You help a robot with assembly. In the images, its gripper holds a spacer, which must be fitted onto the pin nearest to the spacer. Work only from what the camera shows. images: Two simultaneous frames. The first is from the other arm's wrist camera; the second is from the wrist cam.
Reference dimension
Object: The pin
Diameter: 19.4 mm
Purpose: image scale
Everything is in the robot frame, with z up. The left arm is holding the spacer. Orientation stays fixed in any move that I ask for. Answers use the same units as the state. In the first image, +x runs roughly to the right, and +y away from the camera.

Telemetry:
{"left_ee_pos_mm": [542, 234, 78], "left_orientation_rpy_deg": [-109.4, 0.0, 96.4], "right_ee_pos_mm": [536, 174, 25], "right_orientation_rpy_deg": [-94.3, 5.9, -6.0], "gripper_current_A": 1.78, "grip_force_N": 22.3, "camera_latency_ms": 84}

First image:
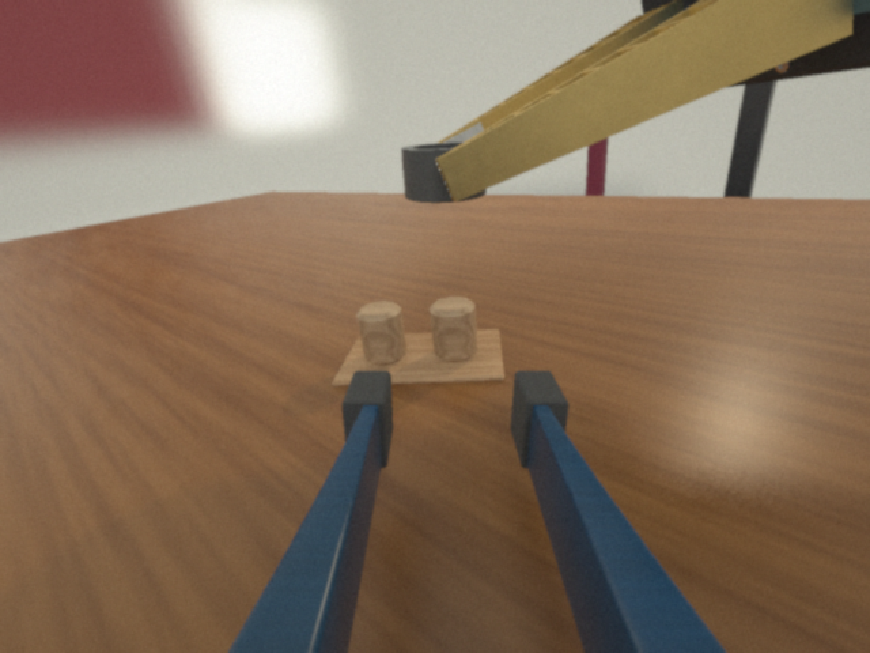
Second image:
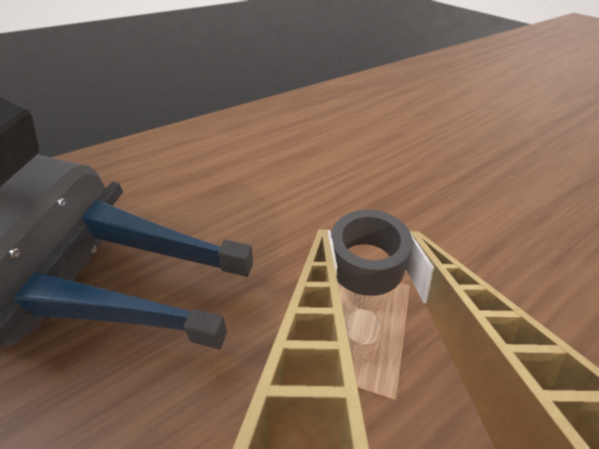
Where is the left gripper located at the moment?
[542, 234, 78]
